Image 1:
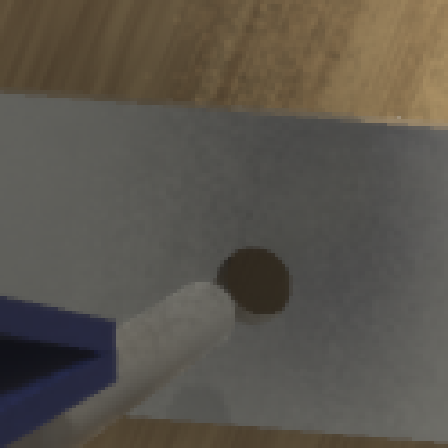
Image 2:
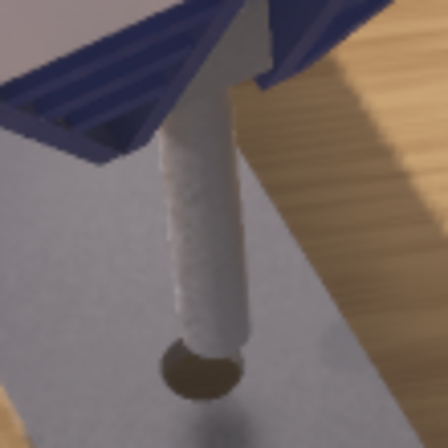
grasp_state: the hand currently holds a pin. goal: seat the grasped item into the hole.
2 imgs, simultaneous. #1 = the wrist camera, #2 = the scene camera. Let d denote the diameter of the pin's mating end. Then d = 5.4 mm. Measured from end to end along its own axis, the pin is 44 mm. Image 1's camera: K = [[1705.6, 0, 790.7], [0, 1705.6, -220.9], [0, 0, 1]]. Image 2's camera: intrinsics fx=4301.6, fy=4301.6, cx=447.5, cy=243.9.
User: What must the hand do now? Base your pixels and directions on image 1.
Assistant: Move the pin 1.7 mm to the right and 0.5 mm toward the top of the picture. Then guide it straight in.
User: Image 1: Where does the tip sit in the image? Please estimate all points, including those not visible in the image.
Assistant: (203, 315)
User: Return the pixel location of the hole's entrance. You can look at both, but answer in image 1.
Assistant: (253, 285)
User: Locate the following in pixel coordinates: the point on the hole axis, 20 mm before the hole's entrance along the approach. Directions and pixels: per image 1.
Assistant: (160, 362)
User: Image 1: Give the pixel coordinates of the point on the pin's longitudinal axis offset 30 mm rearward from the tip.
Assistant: (16, 440)
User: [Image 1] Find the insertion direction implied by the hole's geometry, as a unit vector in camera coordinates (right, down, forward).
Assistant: [0.02, 0.02, 1.00]
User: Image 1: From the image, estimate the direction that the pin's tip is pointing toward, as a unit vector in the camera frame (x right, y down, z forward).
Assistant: [0.04, 0.06, 1.00]
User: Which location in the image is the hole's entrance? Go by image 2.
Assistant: (202, 366)
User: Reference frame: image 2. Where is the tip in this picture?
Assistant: (216, 330)
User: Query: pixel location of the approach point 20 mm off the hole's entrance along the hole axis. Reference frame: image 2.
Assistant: (191, 211)
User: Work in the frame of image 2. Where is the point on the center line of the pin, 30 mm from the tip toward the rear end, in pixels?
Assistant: (193, 96)
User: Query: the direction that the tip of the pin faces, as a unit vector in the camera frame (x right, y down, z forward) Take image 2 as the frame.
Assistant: [0.01, 0.55, 0.83]
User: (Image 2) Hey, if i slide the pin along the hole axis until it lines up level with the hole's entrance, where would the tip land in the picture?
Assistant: (219, 379)
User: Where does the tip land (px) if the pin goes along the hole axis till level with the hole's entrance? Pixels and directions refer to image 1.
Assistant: (232, 291)
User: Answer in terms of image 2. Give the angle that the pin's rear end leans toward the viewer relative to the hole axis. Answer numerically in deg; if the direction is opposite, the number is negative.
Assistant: 2
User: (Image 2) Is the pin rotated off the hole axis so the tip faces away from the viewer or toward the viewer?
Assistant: away
